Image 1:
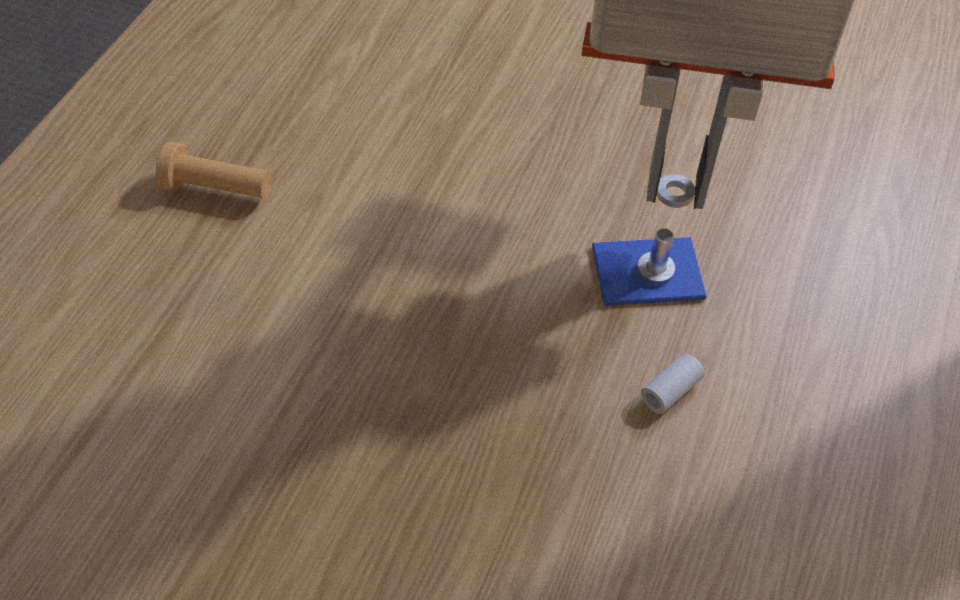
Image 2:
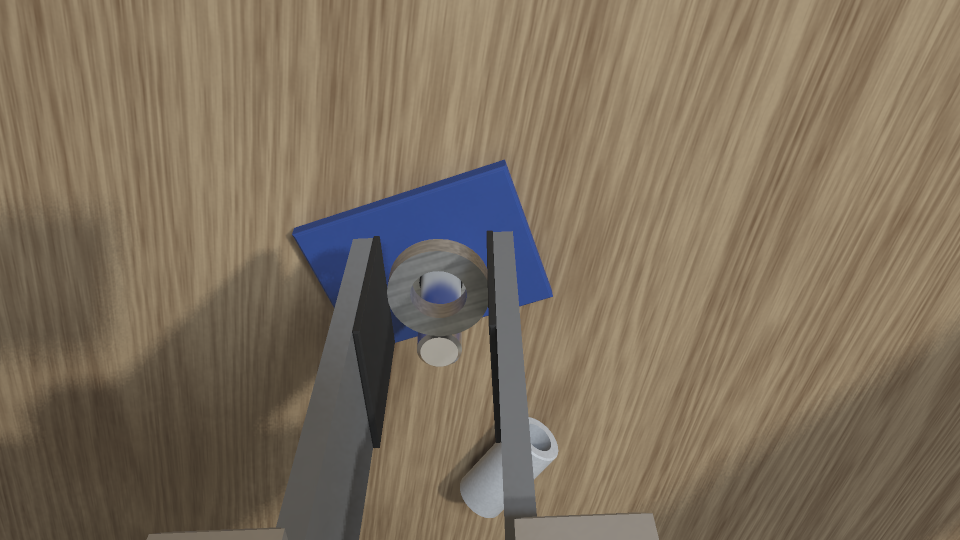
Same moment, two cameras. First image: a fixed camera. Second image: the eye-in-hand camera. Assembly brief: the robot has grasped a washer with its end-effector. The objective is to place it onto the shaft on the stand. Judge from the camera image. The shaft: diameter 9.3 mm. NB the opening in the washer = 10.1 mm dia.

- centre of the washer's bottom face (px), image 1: [674, 194]
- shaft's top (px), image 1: [665, 234]
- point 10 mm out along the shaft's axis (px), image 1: [668, 221]
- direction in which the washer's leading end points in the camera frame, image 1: [-0.02, 0.61, 0.80]
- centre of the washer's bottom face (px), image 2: [439, 281]
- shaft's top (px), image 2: [439, 352]
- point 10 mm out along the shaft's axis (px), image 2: [438, 385]
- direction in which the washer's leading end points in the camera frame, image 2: [-0.01, -0.54, 0.84]
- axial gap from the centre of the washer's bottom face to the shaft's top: 5.6 mm
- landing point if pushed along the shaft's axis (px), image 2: [440, 264]
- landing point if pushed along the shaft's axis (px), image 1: [672, 201]
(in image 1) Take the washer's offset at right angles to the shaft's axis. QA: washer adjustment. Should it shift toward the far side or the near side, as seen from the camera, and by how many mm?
Near side, 21.6 mm
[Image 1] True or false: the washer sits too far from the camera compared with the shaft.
True
